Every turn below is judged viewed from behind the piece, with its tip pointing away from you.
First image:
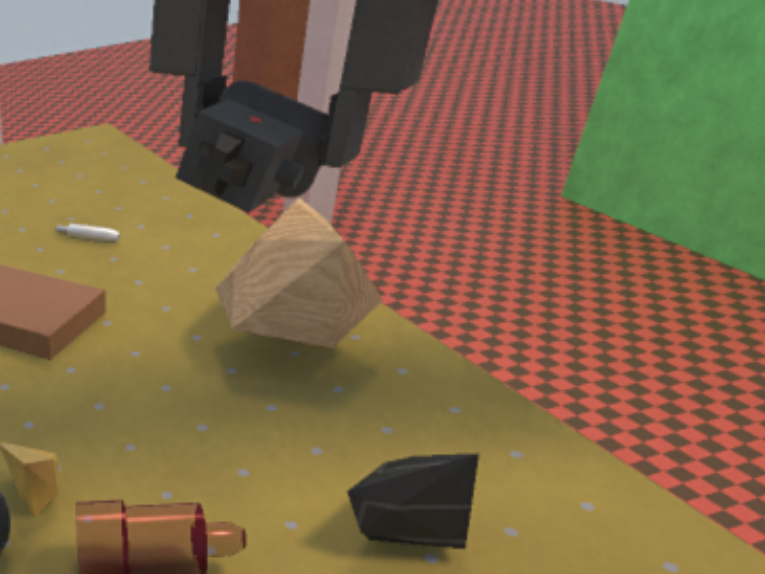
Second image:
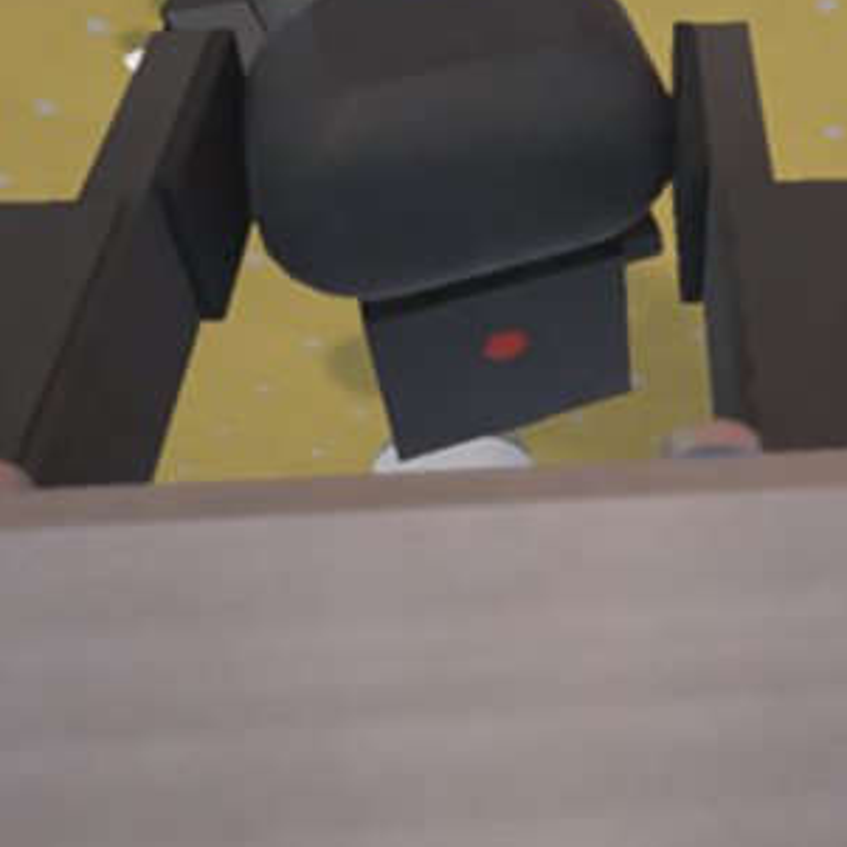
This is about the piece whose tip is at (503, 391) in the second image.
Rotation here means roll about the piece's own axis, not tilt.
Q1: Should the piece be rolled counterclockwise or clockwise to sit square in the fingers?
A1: clockwise

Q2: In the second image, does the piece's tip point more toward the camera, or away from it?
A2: away

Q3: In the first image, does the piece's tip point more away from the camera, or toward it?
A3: toward
